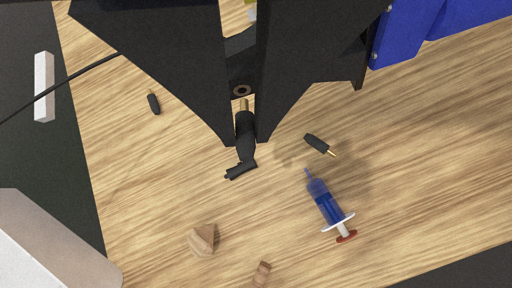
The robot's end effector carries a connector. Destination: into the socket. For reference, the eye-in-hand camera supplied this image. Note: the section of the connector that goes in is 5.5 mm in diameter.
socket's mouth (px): (242, 90)
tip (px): (244, 100)
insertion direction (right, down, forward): [-0.16, -0.90, 0.40]
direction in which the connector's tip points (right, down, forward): [-0.05, -0.91, 0.41]
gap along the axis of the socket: 0.009 m
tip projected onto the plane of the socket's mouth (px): (241, 87)

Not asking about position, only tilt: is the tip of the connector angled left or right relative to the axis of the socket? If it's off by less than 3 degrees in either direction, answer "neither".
right

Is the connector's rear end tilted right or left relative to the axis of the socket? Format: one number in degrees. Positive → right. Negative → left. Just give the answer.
-6

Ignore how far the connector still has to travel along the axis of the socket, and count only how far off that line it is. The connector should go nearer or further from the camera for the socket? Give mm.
Further, 3 mm.
